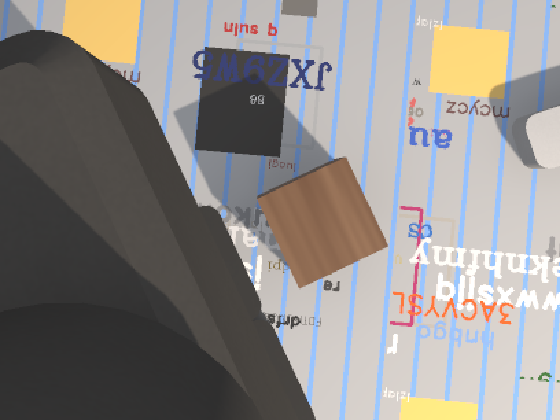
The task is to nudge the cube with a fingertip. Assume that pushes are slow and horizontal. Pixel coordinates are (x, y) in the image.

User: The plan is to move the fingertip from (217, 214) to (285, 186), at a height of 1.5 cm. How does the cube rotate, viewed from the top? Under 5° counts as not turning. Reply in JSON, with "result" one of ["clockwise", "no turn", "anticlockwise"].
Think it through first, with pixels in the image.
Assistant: In the image, it goes mostly right.
The center of mass is at (317, 219).
The push's line passes above the center of mass.
Pushing right, above the center of mass, turns it clockwise.
Answer: {"result": "clockwise"}
